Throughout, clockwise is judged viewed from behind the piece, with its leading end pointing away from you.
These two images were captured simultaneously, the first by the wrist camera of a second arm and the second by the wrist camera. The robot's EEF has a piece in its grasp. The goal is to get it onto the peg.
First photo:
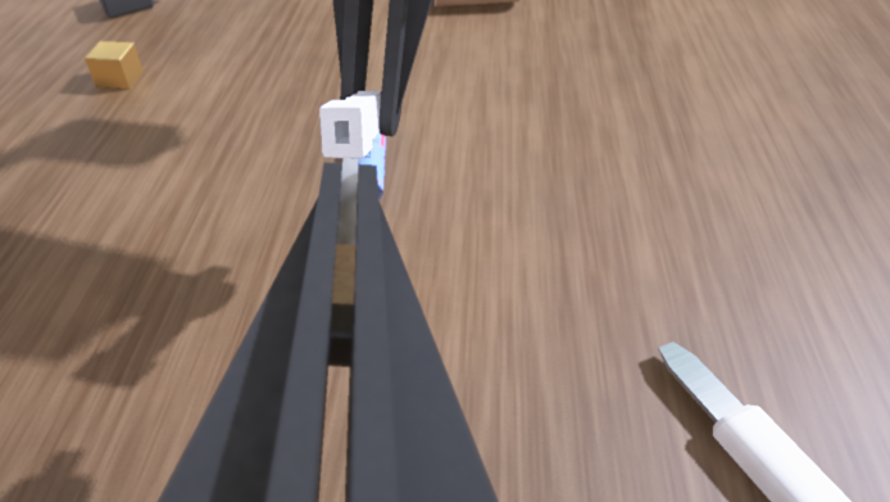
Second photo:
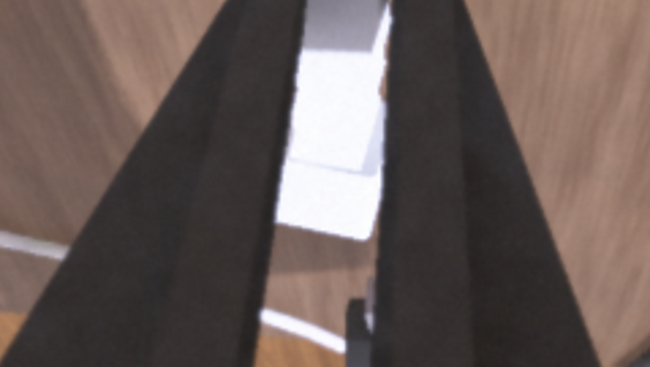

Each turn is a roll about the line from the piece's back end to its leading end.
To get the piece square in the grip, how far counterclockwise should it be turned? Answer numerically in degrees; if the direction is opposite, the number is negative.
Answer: 8
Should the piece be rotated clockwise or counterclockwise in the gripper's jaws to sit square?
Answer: Counterclockwise
